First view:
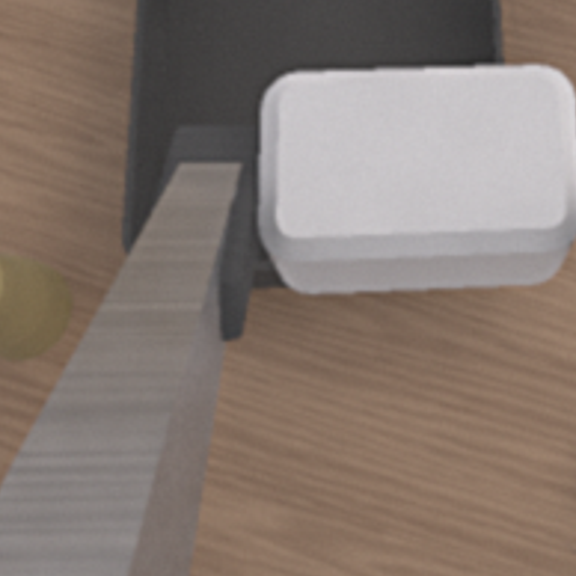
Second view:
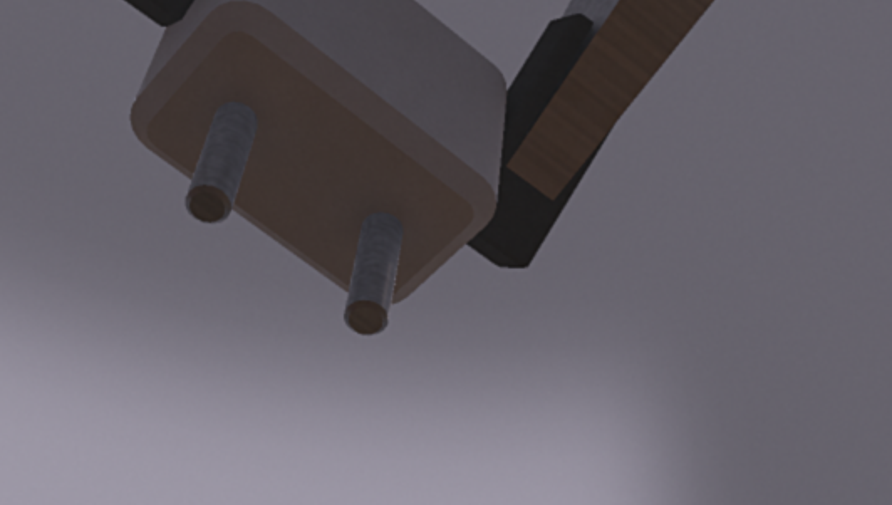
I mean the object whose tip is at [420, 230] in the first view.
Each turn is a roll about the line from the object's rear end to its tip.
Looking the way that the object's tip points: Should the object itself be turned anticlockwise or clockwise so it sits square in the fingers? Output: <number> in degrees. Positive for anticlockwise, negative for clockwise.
-2
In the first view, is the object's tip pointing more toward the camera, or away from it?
away
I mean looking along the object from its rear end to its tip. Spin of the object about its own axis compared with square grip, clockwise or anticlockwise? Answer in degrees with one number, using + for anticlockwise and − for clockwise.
2
